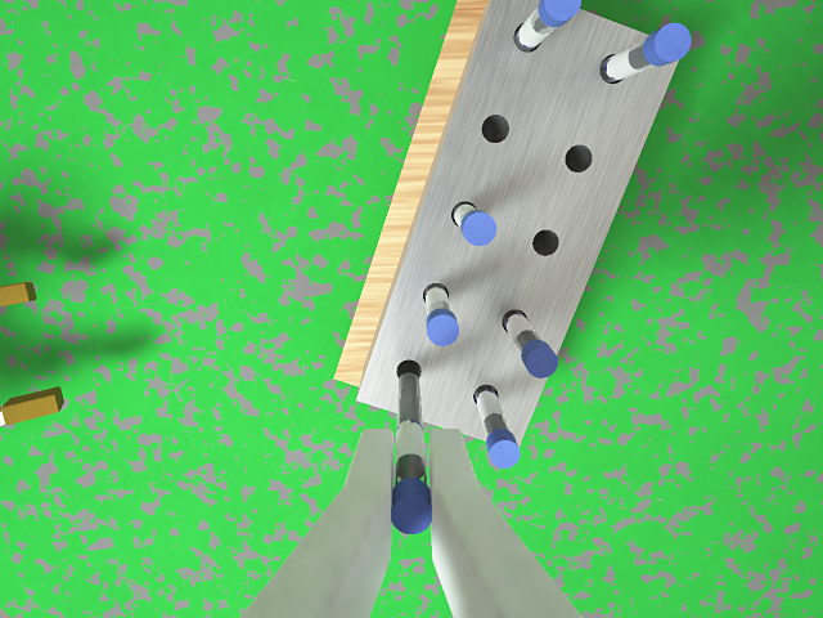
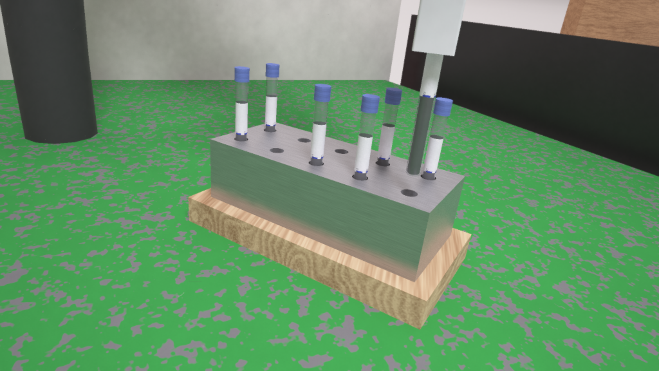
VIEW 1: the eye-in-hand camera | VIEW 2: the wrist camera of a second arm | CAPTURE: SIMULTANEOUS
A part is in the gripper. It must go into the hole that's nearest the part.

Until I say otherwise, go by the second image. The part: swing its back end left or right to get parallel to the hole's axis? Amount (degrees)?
0°
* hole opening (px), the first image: (408, 371)
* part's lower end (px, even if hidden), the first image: (408, 382)
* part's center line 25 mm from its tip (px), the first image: (409, 408)
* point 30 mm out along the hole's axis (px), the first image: (408, 400)
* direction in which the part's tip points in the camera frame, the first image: [-0.01, -0.23, 0.97]
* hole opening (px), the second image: (409, 193)
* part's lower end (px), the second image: (412, 174)
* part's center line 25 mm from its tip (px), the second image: (420, 131)
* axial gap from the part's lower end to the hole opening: 11.8 mm
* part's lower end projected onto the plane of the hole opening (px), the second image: (409, 193)
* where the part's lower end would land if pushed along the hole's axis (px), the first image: (408, 371)
